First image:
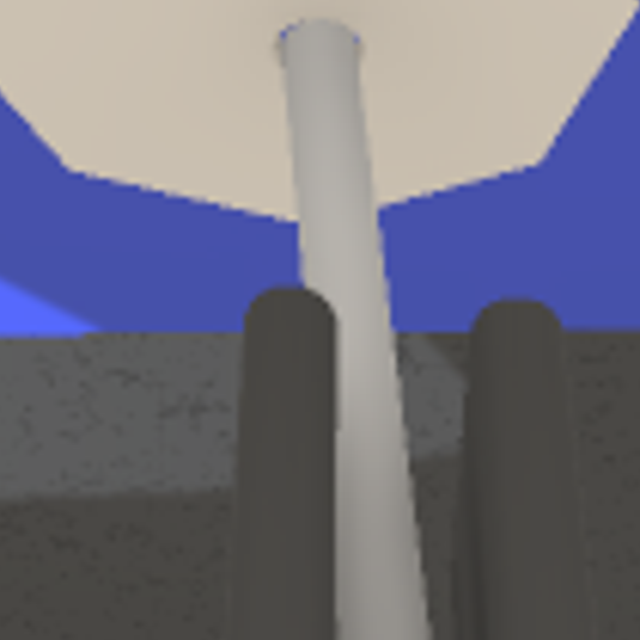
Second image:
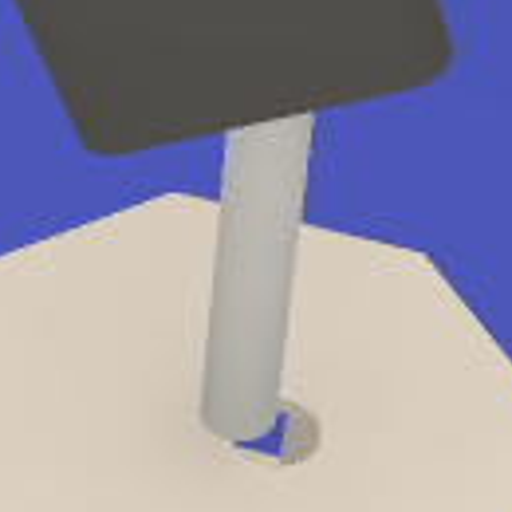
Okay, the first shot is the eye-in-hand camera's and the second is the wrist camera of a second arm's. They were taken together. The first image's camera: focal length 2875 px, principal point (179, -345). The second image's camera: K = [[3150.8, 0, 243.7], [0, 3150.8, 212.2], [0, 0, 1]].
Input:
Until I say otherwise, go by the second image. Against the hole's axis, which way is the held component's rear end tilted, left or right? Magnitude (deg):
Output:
1 degree left
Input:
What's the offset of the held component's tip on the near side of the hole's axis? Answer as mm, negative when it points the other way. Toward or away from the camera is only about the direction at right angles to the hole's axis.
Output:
0.4
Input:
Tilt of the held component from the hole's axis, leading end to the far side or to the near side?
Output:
Near side
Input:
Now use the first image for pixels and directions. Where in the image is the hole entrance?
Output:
(318, 51)
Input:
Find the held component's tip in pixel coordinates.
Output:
(317, 44)
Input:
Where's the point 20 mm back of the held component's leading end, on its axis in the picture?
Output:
(348, 318)
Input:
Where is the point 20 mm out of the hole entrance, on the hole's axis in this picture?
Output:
(308, 322)
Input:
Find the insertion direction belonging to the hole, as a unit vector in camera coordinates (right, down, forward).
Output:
[0.06, -0.69, 0.73]
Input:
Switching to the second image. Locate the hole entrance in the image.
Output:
(275, 428)
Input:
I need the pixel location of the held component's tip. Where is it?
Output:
(238, 413)
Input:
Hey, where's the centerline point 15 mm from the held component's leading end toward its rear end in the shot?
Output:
(258, 229)
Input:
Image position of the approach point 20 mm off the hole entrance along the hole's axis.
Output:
(309, 208)
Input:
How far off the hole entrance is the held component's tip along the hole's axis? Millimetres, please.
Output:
1.4 mm
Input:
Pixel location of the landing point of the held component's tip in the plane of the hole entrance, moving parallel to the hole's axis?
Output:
(236, 427)
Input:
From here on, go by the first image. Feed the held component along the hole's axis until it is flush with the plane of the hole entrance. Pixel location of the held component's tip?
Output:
(318, 26)
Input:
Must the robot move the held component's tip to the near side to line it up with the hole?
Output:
No
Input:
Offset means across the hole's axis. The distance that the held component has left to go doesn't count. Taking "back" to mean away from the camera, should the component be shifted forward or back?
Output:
back
